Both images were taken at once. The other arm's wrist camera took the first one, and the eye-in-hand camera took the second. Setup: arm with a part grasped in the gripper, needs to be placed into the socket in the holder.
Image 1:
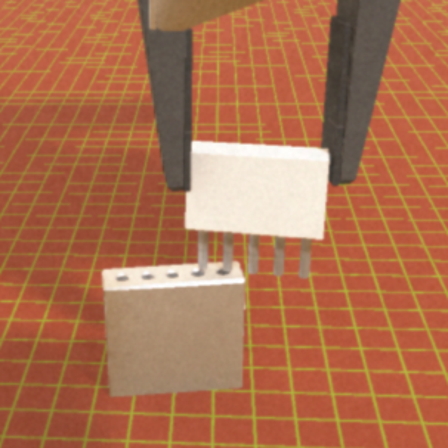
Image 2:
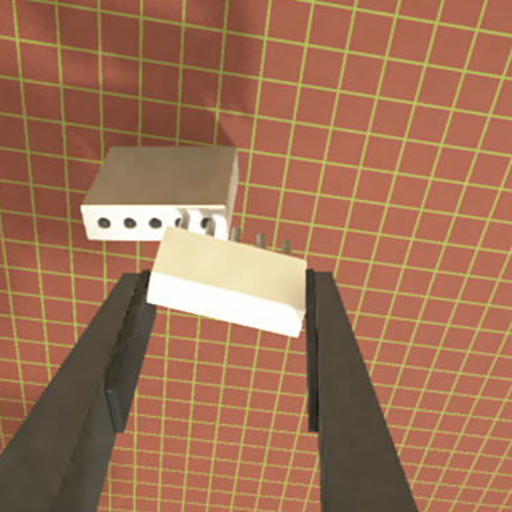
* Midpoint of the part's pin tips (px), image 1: [252, 271]
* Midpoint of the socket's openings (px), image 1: [172, 274]
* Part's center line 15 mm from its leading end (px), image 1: [255, 203]
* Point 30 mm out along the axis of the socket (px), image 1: [170, 135]
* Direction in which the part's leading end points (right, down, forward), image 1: [0.01, 0.92, 0.39]
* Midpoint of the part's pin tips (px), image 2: [237, 230]
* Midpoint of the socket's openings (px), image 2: [155, 224]
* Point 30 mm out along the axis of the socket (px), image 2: [123, 320]
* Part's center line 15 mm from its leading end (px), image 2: [231, 271]
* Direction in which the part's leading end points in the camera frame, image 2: [0.00, -0.59, 0.81]
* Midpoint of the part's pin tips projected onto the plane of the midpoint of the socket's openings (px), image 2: [237, 230]
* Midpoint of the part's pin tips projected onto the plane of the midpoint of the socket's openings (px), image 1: [252, 272]
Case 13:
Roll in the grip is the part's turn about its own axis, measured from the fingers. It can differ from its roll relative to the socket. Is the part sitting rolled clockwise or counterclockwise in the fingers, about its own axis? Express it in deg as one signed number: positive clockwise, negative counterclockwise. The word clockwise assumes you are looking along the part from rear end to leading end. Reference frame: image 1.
17
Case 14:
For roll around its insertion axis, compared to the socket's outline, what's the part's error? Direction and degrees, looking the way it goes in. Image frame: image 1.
Clockwise 17°
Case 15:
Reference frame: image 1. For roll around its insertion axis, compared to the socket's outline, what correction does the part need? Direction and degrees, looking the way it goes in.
Counterclockwise 17°
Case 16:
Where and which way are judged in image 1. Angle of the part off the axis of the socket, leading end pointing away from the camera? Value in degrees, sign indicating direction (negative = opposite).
-3
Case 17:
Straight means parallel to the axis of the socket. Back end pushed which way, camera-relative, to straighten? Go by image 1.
Toward the camera.
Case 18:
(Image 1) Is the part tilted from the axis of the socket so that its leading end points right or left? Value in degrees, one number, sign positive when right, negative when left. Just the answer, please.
-1
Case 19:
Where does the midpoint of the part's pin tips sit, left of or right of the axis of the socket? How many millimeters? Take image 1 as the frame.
16.1 mm right
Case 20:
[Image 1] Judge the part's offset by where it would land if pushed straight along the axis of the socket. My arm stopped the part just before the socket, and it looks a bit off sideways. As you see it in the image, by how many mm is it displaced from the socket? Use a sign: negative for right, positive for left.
-16.1 mm
